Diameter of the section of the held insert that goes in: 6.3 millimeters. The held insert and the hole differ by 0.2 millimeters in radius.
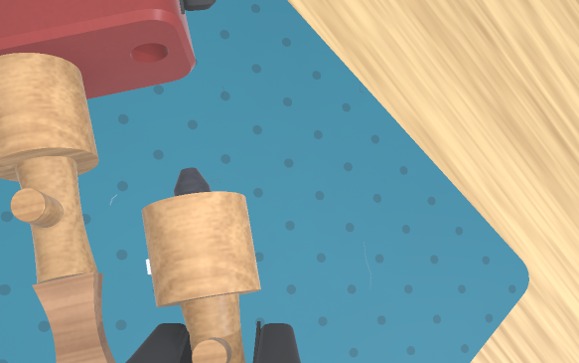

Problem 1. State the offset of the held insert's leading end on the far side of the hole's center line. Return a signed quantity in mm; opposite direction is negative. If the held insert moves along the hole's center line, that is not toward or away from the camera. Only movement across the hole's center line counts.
-2.6
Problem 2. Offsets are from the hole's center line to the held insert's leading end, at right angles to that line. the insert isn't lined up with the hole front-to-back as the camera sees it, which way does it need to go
back, away from the camera
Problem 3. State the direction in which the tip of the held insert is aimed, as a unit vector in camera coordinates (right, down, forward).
[-0.17, -0.98, 0.06]
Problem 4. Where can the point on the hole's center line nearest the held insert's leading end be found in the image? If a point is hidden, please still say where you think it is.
(175, 176)
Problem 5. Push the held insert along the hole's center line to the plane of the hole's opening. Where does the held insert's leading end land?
(161, 44)
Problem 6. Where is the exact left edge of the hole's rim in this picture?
(130, 55)
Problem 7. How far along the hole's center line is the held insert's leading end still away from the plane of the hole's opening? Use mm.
23.0 mm
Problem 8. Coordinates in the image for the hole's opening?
(149, 53)
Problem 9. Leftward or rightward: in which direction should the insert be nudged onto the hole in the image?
Leftward
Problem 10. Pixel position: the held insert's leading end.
(188, 170)
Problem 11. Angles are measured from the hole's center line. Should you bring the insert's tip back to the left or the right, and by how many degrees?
The left, 3°
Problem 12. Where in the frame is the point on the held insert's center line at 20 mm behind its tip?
(207, 284)
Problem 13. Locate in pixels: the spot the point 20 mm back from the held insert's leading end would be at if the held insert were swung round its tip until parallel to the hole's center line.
(213, 283)
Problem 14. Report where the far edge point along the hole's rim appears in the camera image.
(151, 62)
